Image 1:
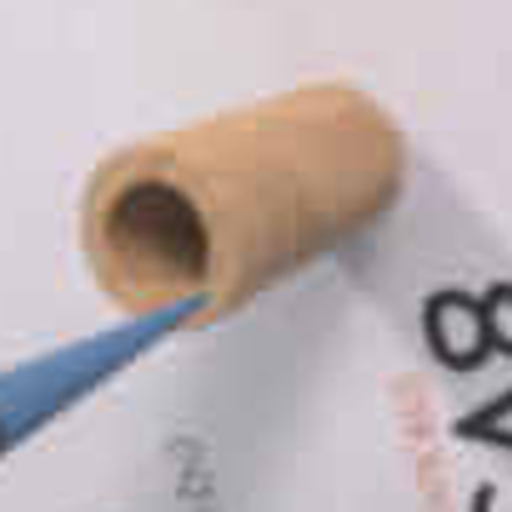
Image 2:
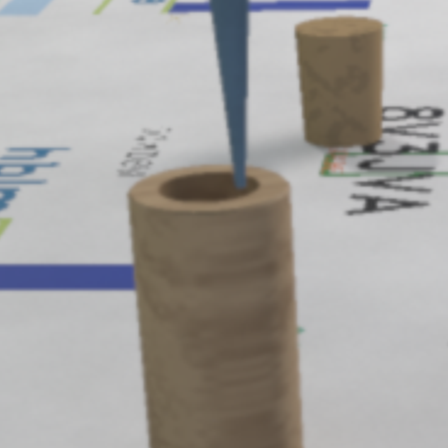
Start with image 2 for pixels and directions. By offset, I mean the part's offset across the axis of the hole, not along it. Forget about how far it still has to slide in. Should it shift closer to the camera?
No
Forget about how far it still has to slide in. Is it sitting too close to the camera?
Yes
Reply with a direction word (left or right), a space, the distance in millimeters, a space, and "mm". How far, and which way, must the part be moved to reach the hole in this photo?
left 3.7 mm
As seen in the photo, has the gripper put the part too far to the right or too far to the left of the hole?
It has put it too far to the right.
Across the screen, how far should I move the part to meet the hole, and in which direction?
3.7 mm to the left
